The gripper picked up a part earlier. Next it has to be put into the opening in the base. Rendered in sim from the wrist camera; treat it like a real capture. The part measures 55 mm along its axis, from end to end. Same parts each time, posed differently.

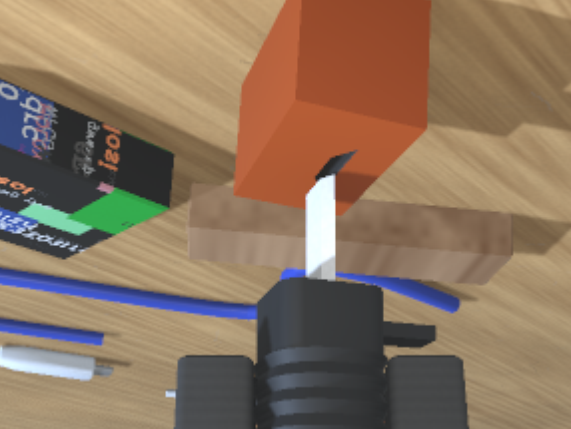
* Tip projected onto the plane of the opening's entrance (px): (317, 183)
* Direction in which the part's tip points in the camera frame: [0.00, -0.99, 0.16]

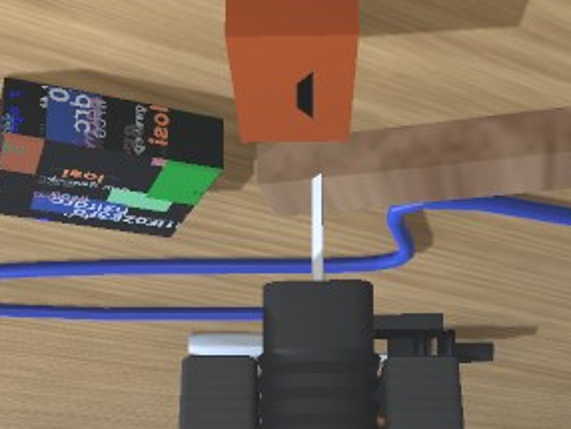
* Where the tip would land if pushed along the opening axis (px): (317, 96)
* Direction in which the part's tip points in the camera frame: [0.00, -0.99, 0.16]

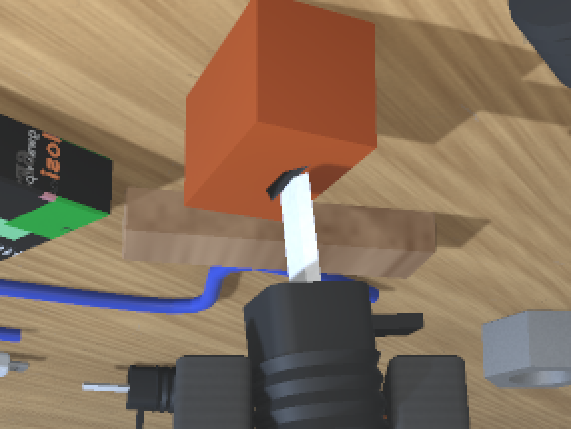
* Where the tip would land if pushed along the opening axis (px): (291, 174)
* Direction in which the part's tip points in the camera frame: [-0.11, -0.99, 0.11]

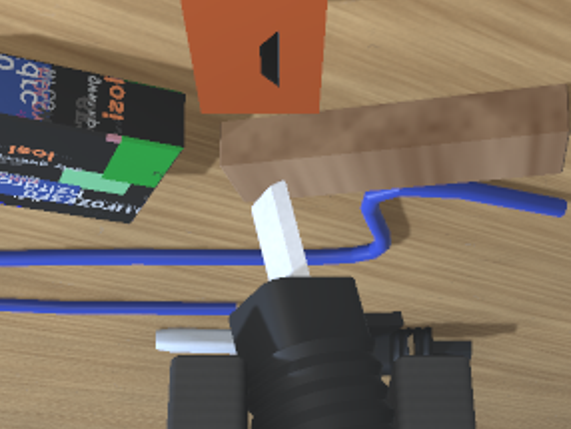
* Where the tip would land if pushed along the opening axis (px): (264, 114)
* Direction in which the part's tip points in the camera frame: [-0.23, -0.95, 0.22]

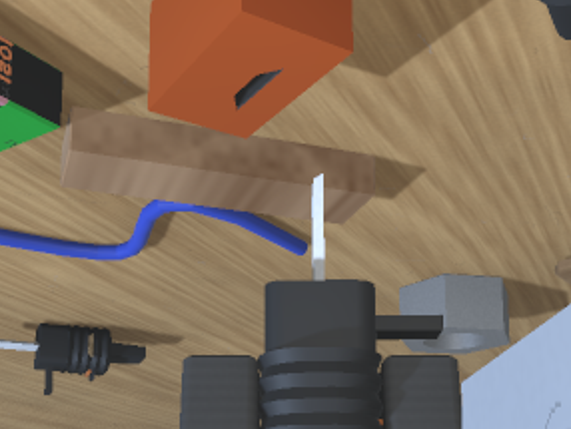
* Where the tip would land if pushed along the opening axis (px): (316, 89)
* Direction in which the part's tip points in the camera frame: [0.00, -0.99, 0.17]

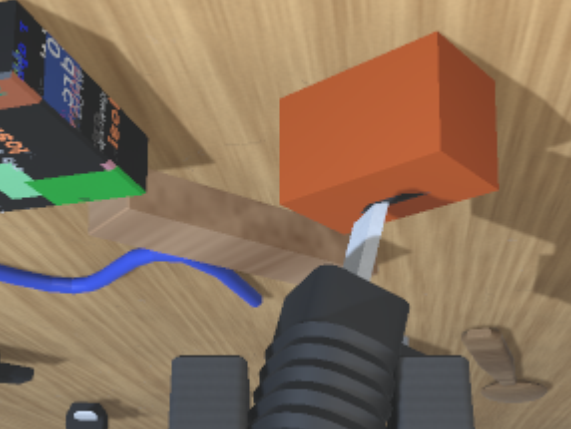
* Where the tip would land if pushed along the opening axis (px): (367, 187)
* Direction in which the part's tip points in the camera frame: [0.24, -0.88, 0.42]
